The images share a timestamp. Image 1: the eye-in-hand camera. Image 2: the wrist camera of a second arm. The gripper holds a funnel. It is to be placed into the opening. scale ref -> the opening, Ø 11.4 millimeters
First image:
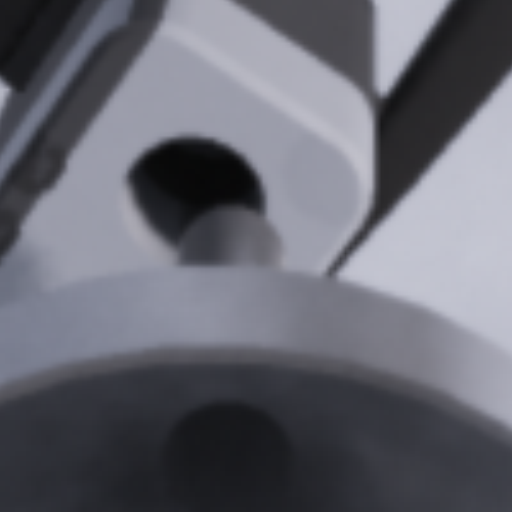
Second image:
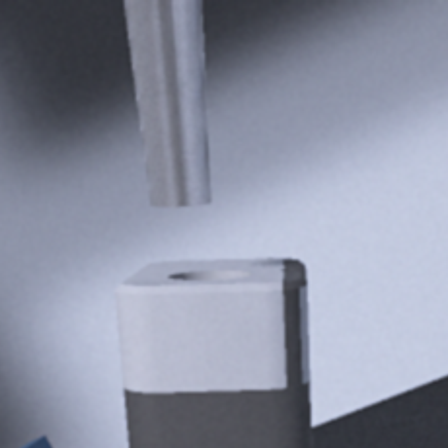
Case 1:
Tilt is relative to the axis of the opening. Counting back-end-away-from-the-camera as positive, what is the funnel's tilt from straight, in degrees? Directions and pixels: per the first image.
-3 degrees

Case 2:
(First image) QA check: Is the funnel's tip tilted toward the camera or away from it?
The tip is tilted 3° away from the camera.
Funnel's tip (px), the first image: (232,256)
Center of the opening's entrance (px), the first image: (193,204)
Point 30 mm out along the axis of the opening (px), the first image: (162,371)
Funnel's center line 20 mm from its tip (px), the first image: (229,361)
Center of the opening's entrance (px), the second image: (210,275)
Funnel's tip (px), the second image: (181,203)
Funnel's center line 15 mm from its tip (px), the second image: (170,80)
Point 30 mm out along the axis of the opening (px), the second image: (196,35)
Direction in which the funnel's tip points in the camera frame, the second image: [0.04, 0.93, 0.36]
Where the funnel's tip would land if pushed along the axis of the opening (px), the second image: (186,277)
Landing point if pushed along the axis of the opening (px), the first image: (239,208)

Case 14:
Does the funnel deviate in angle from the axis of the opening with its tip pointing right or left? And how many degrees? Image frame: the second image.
1° right

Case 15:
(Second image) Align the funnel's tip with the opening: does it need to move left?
No
